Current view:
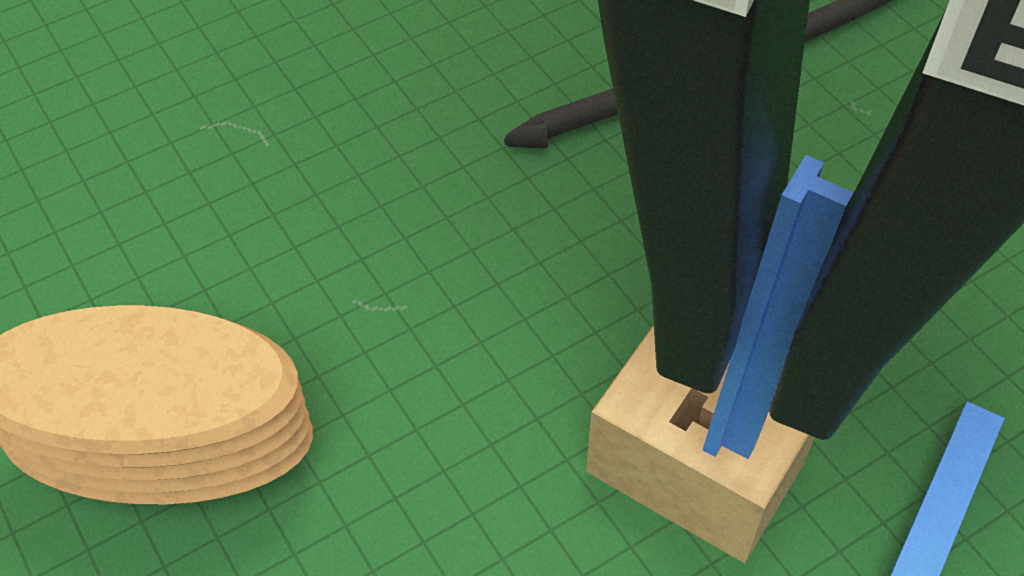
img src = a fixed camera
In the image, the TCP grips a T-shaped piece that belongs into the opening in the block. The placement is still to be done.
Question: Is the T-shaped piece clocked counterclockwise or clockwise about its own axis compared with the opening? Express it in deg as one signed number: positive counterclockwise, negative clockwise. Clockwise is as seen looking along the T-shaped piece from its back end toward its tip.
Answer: 3
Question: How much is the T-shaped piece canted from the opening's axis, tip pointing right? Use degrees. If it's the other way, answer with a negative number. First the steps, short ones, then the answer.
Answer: Tip at (731, 443)
50 mm back along its center line: (793, 267)
If it were straight, that would be at (783, 259)
The difference has a component of 11.2 px right
At about 7.92 px/mm, that's 11.2 / 7.92 = 1.4 mm
Its back end leans asin(1.4 / 50) = 2° that way, so its tip points left
Answer: -2
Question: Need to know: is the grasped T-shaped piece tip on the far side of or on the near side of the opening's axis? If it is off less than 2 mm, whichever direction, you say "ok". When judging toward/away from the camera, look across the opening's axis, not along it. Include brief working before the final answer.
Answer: Tip at (731, 443), opening at (701, 416)
Gap along the axis ≈ 7.2 mm
Pushed straight in, it lands at (725, 464)
Its miss has a component of 40.2 px to the near side
Scale that way ≈ 5.18 px/mm
Offset = 40.2 / 5.18 = 7.8 mm
Answer: near side
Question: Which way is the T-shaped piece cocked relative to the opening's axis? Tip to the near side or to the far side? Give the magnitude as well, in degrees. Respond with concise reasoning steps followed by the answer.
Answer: Tip at (731, 443)
50 mm back along its center line: (793, 267)
If it were straight, that would be at (783, 259)
The difference has a component of 6.2 px to the near side
At about 6.12 px/mm, that's 6.2 / 6.12 = 1.0 mm
Its back end leans asin(1.0 / 50) = 1° that way, so its tip points to the far side
Answer: 1° to the far side
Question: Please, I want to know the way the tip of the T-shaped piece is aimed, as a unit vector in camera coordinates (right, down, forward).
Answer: [-0.01, 0.55, 0.83]
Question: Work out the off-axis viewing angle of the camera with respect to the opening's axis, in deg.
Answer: 30
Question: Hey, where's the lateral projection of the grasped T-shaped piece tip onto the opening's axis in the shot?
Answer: (706, 394)
